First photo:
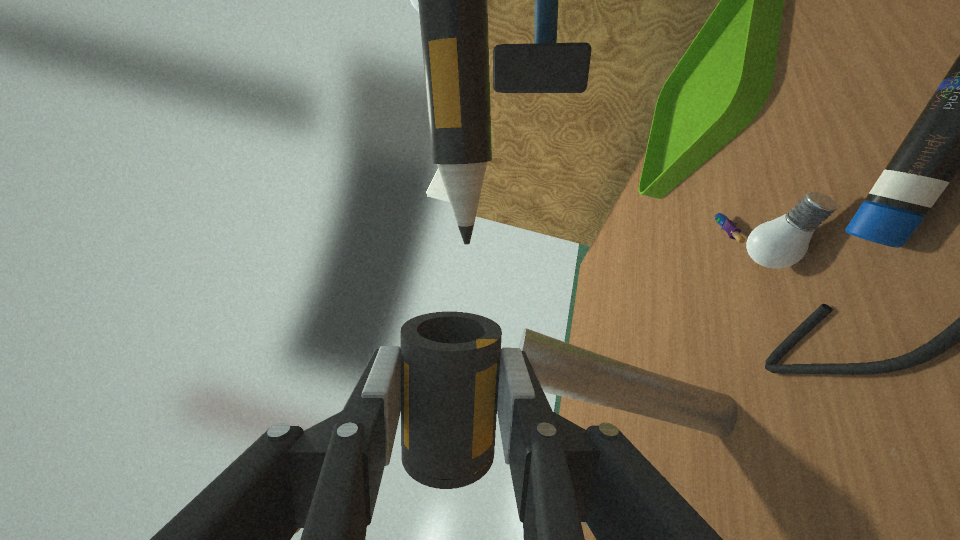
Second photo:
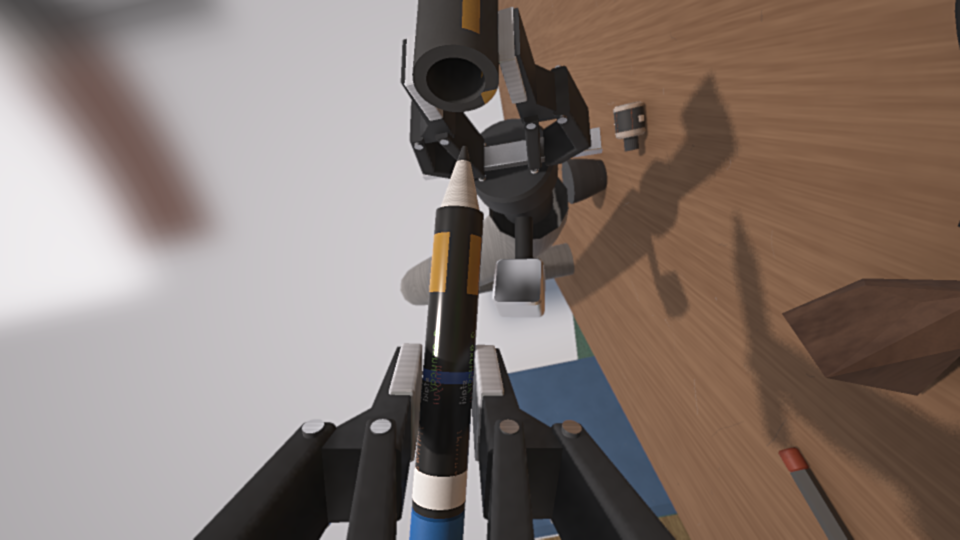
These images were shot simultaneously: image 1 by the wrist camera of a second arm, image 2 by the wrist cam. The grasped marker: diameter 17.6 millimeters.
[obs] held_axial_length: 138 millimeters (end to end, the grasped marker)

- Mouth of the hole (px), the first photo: (451, 328)
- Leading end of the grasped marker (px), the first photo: (467, 243)
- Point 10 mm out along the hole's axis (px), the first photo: (452, 300)
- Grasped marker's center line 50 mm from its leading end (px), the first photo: (456, 66)
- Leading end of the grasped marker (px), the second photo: (464, 147)
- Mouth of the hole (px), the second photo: (455, 82)
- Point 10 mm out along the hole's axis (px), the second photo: (455, 103)
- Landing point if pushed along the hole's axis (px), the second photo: (466, 82)
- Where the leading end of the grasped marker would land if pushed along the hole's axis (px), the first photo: (463, 330)

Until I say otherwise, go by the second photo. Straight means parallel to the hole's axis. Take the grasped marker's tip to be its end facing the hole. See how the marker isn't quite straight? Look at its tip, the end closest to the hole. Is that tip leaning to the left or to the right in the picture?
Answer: Right

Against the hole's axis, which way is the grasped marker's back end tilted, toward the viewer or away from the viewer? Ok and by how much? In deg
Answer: Away, 9.3°

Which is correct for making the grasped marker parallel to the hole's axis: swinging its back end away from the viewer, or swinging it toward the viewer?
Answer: Toward
